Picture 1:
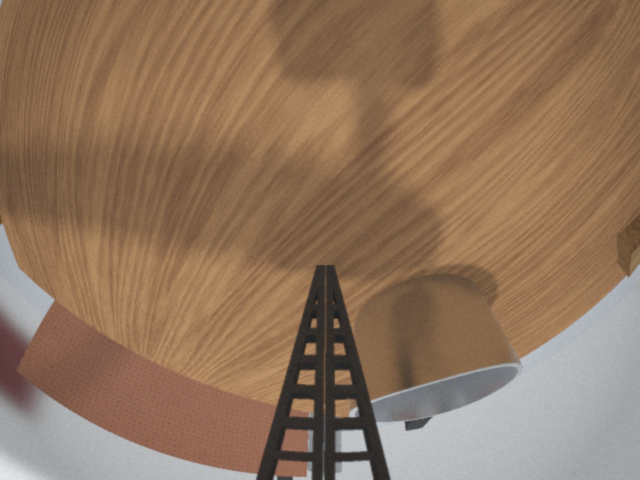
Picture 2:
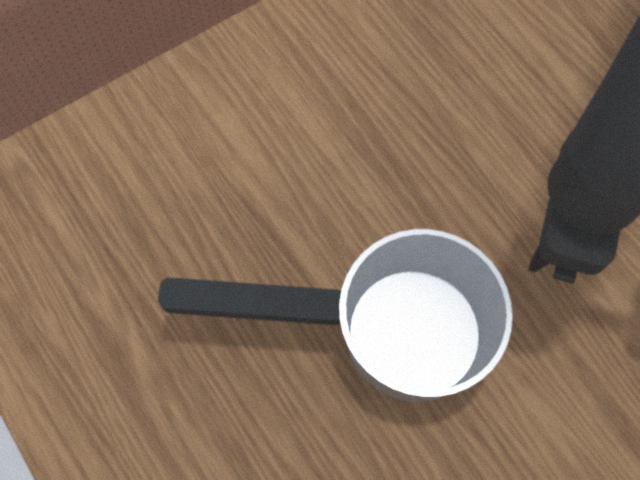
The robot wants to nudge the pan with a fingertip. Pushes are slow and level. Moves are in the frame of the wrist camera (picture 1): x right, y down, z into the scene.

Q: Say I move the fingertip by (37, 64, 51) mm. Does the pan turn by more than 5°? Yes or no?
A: Yes

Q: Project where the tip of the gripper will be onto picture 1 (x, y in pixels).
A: (372, 344)

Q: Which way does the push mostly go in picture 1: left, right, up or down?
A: down
